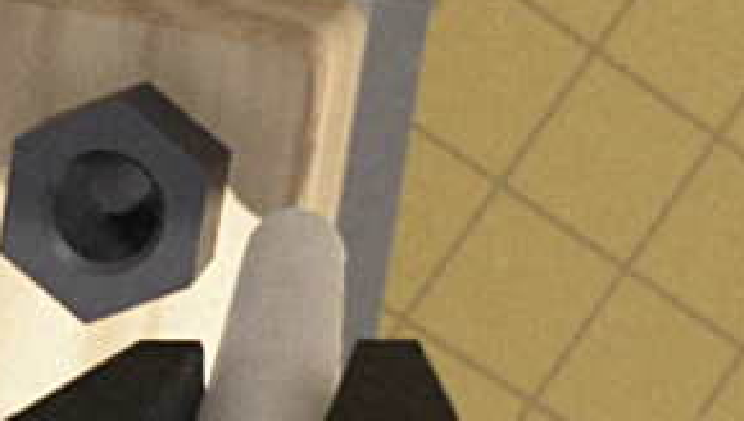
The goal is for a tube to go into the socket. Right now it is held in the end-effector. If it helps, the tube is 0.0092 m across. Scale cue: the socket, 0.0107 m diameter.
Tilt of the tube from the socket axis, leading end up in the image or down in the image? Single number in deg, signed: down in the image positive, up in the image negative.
1.5
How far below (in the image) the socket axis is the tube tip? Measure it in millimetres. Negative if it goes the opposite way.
1.3
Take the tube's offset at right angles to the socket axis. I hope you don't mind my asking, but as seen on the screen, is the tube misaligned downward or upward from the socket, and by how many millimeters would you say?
Downward, 1.3 mm
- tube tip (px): (293, 258)
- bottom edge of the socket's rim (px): (103, 267)
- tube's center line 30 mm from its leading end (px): (271, 402)
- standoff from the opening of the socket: 7.9 mm
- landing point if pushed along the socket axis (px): (311, 229)
